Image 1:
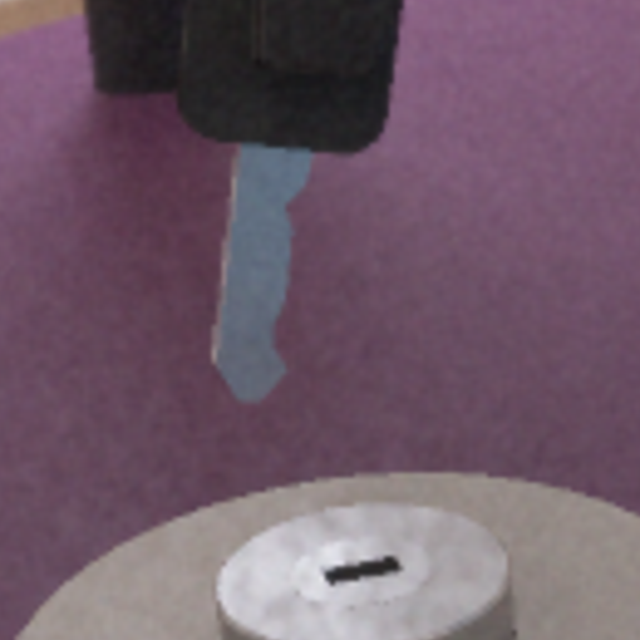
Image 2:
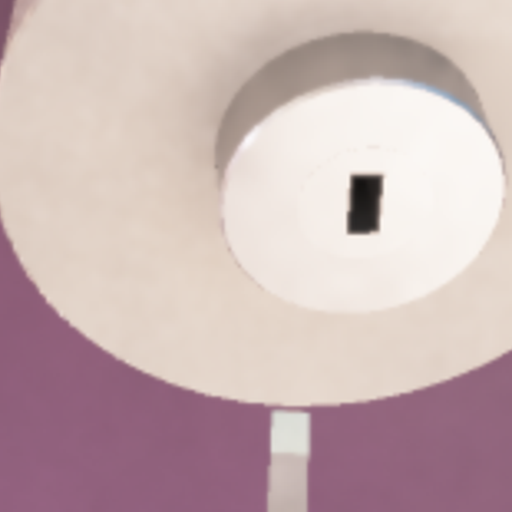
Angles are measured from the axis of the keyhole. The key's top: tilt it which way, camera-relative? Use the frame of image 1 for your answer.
Toward the camera.
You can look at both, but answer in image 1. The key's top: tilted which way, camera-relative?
Away from the camera.
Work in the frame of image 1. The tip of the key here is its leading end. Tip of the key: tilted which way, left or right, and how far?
13° to the left
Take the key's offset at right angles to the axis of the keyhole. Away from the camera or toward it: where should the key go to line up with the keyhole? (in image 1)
Toward it
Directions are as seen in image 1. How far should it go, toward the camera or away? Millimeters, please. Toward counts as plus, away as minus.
+7.2 mm
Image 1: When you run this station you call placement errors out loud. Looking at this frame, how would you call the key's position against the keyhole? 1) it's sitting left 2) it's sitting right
1
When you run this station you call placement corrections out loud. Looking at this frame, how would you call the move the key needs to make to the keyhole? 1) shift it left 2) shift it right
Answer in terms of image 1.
2
